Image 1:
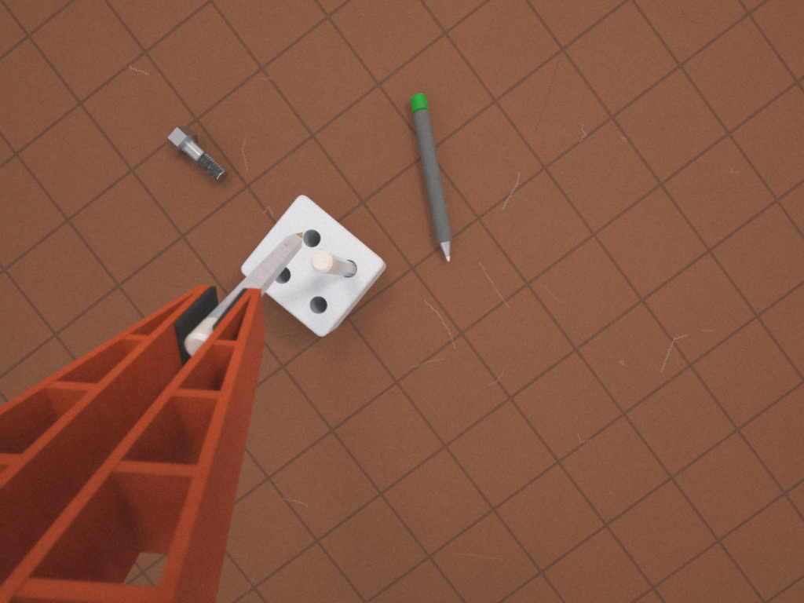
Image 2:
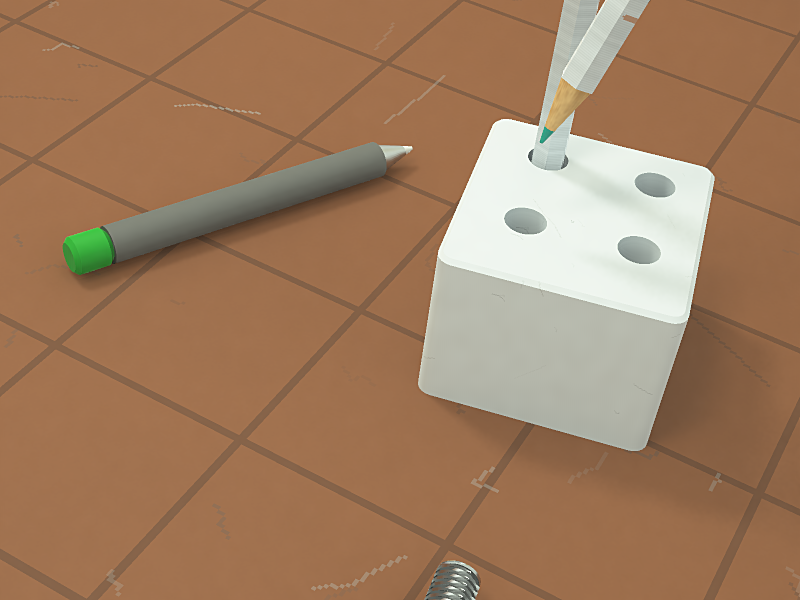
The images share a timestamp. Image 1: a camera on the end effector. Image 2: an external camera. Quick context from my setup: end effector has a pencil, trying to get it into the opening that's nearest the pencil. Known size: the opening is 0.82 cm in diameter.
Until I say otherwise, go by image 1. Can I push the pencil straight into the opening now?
Not yet. Tilt the pencil's back end 21.3° toward the top of the picture, pivoting on its leading end. Then guide it straight in.

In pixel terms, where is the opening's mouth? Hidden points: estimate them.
[311, 238]

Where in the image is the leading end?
[302, 233]

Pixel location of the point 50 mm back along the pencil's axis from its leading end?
[265, 274]

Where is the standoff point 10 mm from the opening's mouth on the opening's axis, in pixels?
[307, 236]

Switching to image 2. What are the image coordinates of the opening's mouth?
[525, 220]

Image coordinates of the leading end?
[541, 142]

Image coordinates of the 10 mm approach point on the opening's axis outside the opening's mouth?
[534, 178]

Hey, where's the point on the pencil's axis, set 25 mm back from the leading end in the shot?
[613, 23]

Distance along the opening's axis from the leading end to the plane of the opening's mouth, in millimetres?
18.3 mm

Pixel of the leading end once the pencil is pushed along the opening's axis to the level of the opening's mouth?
[524, 222]

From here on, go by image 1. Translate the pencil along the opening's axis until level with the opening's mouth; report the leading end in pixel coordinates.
[311, 237]

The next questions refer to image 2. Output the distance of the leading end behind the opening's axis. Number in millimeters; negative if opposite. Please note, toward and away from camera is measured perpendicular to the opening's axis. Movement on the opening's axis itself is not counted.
-0.5

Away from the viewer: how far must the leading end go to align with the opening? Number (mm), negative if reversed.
0.5
